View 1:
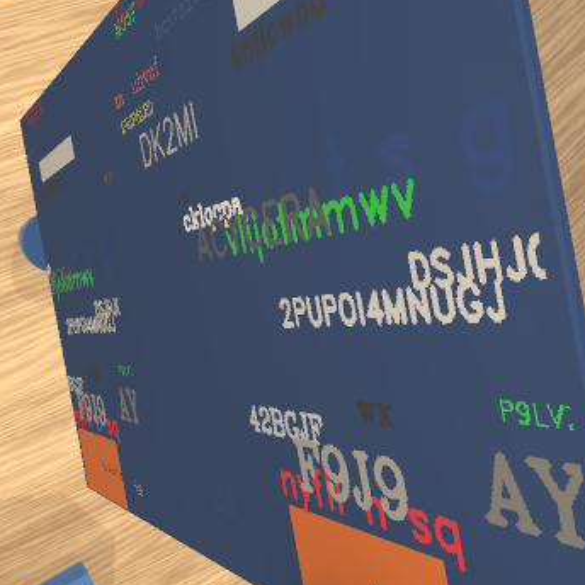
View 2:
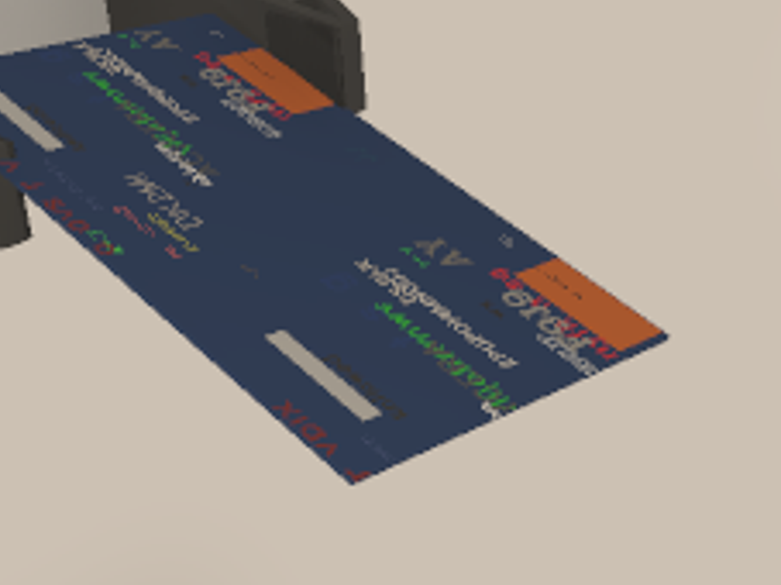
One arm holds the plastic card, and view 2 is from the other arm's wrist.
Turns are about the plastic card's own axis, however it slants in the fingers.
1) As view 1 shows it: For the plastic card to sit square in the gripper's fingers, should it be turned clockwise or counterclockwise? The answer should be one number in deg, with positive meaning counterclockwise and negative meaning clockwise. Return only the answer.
-10
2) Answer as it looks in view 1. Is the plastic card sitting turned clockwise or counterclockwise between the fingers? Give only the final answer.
Counterclockwise
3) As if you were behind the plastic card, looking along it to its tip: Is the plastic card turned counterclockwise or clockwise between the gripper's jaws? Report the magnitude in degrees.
Counterclockwise, 10°
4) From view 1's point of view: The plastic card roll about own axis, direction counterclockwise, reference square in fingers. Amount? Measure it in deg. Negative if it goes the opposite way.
10
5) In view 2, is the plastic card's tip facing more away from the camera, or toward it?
Toward
